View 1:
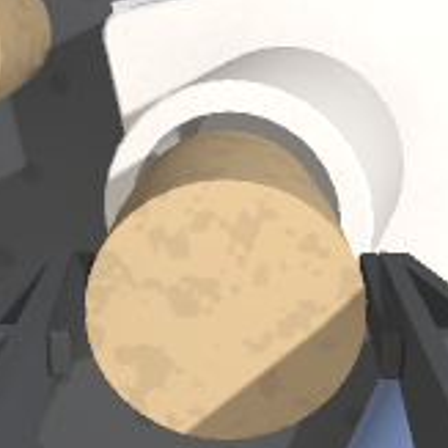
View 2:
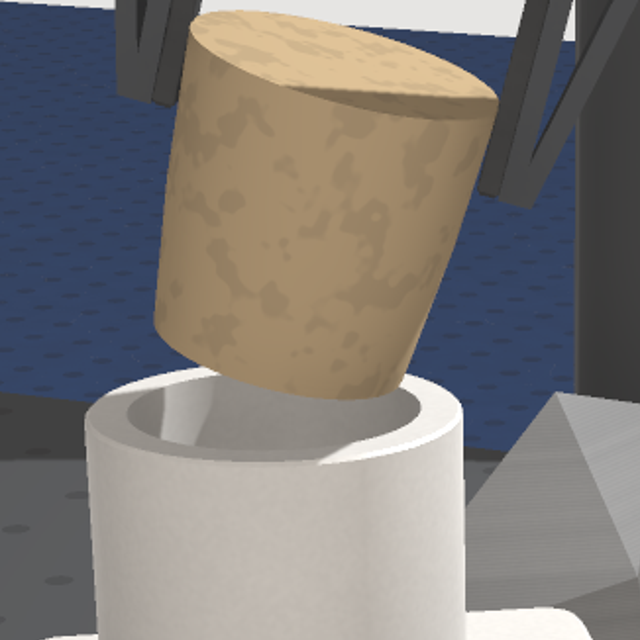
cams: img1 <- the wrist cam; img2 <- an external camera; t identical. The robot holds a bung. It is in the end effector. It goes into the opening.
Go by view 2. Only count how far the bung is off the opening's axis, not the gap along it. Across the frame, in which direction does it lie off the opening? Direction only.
right
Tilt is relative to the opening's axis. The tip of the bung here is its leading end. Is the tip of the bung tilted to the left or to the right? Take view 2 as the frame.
The tip is tilted to the left.
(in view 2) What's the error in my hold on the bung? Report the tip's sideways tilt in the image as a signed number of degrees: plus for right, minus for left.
-15°
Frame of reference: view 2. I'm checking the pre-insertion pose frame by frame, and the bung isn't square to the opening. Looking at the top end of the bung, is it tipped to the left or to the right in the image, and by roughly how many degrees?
To the right, about 15°
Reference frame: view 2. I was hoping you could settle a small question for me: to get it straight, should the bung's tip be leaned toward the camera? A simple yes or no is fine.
Yes
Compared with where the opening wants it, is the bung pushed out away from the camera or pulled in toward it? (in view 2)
Pushed out
